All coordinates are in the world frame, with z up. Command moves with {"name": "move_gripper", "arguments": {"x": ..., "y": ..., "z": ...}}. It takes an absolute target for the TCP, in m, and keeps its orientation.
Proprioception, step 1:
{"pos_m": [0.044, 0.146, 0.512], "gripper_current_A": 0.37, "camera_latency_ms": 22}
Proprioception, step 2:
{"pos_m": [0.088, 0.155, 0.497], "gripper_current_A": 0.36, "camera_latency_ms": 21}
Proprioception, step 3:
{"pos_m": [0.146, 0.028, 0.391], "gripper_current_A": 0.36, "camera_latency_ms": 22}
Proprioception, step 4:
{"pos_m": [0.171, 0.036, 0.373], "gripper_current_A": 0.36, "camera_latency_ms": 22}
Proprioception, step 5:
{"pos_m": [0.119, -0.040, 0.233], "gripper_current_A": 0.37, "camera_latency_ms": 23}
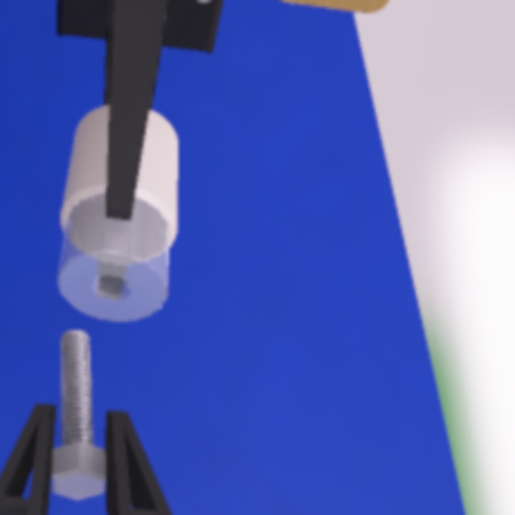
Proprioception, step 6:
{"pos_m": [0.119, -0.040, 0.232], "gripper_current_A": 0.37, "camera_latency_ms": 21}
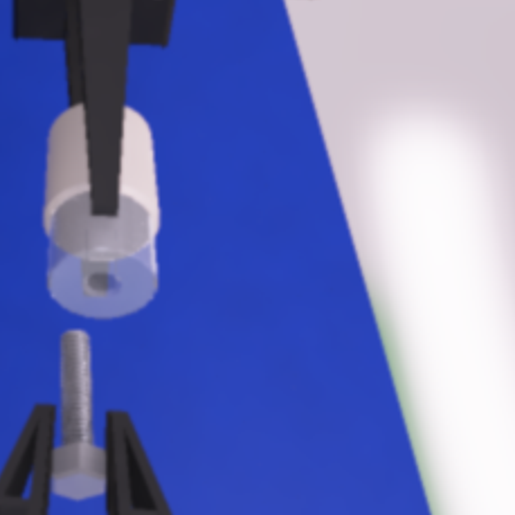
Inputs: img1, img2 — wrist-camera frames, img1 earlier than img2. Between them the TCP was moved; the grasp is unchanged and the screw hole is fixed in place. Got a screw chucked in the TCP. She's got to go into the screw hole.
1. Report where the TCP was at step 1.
[0.044, 0.146, 0.512]
